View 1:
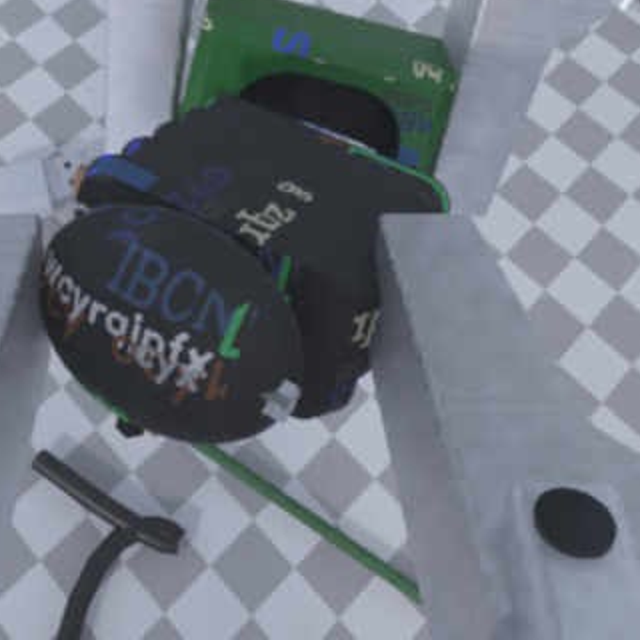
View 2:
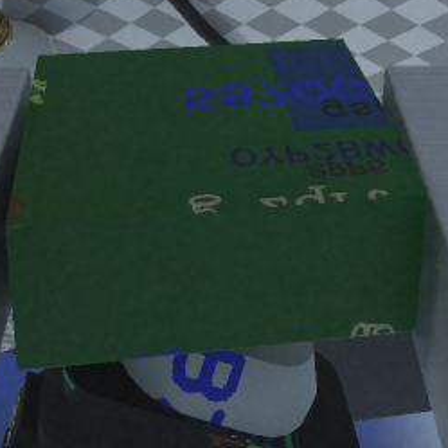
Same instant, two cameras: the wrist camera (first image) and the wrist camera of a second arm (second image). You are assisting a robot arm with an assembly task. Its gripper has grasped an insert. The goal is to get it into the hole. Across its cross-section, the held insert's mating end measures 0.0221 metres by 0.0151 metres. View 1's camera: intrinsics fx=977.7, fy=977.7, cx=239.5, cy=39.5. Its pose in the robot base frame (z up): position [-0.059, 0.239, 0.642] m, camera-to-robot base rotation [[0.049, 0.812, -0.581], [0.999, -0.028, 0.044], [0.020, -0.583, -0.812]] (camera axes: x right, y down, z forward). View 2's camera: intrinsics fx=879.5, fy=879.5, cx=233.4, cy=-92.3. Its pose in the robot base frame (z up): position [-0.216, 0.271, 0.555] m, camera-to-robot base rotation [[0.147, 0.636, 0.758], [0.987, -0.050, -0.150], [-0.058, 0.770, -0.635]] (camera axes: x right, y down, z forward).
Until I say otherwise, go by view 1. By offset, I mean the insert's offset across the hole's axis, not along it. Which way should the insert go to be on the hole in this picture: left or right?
left
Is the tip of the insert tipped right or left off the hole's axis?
right
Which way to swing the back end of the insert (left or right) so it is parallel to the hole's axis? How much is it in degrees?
right, 22.5 deg
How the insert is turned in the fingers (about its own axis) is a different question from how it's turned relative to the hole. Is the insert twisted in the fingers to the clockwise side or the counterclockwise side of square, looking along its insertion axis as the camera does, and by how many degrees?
the clockwise side, 13.8 degrees
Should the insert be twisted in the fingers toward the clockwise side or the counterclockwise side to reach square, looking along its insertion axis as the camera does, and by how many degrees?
the counterclockwise side, 13.8 degrees
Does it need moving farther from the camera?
No.
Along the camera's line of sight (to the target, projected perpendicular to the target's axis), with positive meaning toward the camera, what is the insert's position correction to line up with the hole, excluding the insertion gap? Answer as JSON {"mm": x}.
{"mm": 2.5}
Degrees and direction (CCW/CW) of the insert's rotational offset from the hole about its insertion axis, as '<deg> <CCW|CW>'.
1.8 CCW
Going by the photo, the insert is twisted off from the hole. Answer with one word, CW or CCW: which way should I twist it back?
CW
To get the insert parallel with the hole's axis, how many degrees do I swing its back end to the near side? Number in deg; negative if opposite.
-10.9
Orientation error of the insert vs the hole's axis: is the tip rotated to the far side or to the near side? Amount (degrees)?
far side, 10.9 deg
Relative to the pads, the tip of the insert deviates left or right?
right
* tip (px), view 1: (330, 177)
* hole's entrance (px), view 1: (312, 135)
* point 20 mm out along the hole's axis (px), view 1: (318, 210)
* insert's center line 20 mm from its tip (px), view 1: (267, 232)
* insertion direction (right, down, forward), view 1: [0.04, -0.35, 0.94]
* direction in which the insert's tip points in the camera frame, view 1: [0.43, -0.18, 0.88]
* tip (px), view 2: (239, 315)
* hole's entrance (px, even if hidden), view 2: (216, 269)
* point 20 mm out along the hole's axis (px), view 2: (217, 425)
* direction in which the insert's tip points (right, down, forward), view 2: [0.41, -0.89, -0.17]
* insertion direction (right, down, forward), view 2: [0.00, -0.96, -0.28]
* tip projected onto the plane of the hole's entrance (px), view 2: (239, 255)
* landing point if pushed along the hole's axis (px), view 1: (327, 151)
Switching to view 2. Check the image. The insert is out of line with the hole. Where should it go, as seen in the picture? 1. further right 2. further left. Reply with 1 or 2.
2
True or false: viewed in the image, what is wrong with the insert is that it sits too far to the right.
True
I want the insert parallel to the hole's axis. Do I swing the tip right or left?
left
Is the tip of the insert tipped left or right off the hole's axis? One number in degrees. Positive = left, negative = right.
-24.3
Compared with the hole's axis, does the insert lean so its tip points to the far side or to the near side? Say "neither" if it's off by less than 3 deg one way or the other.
far side
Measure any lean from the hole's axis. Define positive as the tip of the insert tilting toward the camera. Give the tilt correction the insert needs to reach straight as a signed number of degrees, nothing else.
5.1
